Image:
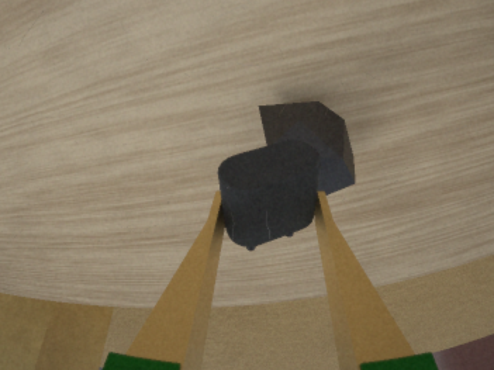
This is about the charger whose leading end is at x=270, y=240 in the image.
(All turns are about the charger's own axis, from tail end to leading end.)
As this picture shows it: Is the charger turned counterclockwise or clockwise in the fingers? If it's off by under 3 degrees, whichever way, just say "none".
counterclockwise
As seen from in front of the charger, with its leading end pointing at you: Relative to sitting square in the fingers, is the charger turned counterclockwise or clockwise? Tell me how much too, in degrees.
clockwise, 24 degrees
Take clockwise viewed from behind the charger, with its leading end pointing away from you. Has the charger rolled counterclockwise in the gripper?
yes
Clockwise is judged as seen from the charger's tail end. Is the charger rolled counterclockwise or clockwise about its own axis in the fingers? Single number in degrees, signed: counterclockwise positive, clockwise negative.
24
